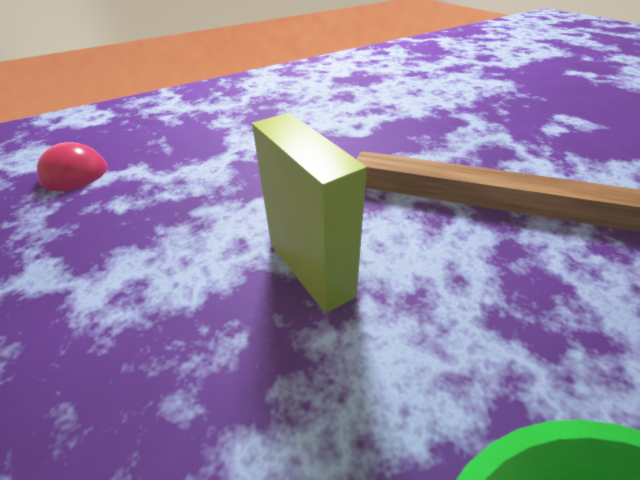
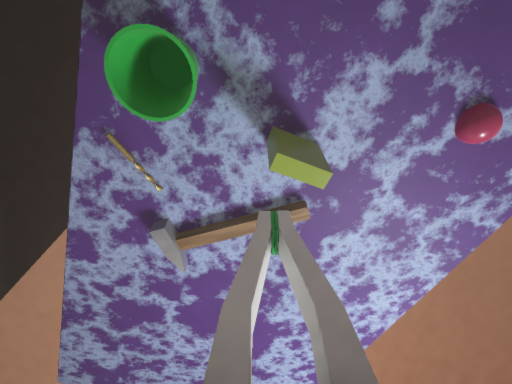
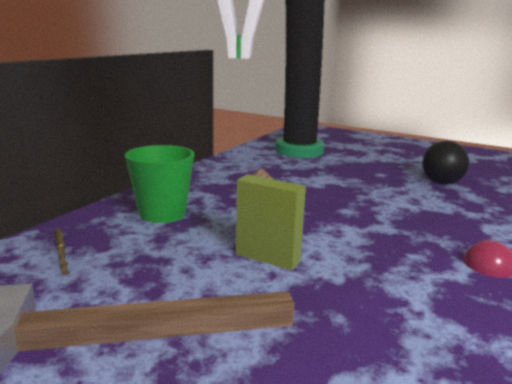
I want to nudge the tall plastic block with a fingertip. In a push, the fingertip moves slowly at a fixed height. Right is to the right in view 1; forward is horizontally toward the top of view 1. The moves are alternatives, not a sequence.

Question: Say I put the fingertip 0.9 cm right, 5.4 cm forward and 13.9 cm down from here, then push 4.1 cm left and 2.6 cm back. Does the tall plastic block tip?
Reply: Yes

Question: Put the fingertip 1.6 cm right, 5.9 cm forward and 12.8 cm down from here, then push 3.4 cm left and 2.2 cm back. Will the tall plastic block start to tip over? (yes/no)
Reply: yes

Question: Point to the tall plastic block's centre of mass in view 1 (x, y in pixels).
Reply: (307, 214)

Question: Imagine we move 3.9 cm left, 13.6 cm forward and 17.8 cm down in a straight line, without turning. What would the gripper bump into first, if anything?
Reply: Nothing

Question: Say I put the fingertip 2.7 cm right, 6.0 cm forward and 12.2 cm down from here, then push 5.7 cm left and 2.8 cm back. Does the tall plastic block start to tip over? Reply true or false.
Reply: true

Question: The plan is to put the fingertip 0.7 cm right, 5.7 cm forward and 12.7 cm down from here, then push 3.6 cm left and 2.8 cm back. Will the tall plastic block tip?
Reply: Yes.

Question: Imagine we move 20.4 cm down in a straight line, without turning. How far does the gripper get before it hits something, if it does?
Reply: About 11.4 cm

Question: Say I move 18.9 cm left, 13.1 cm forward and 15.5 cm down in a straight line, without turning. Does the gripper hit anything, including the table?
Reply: No.
